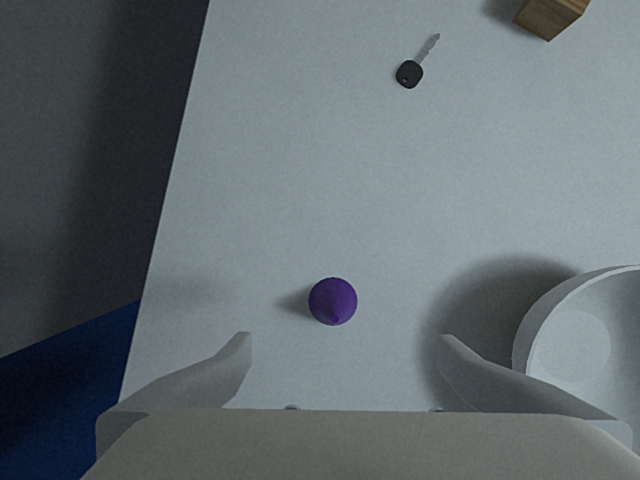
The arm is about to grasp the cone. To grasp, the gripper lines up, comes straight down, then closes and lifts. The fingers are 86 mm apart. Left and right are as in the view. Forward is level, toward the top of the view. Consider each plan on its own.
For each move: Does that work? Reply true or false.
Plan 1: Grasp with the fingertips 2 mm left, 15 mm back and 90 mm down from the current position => false
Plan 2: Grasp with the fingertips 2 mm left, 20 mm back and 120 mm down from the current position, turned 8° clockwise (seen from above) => true
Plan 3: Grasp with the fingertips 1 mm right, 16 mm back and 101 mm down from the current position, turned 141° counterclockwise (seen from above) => true
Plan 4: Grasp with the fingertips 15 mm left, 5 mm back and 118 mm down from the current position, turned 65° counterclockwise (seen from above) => false
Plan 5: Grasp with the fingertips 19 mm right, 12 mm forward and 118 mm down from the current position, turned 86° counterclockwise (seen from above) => false
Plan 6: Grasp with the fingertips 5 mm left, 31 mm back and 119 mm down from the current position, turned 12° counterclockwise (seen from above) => false
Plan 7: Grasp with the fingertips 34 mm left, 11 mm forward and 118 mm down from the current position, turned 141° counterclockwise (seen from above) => false
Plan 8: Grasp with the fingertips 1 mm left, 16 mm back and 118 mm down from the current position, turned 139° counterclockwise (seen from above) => true
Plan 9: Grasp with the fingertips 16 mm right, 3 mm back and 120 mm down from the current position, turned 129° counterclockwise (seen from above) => false
